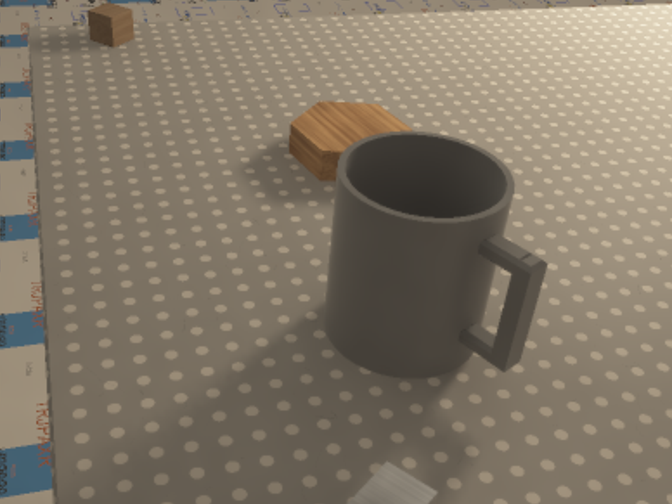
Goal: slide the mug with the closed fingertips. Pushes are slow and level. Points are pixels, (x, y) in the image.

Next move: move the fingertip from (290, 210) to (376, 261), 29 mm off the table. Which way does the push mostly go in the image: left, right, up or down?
right

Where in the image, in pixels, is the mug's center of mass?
(419, 270)

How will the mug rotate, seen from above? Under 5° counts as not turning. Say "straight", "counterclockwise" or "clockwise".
straight
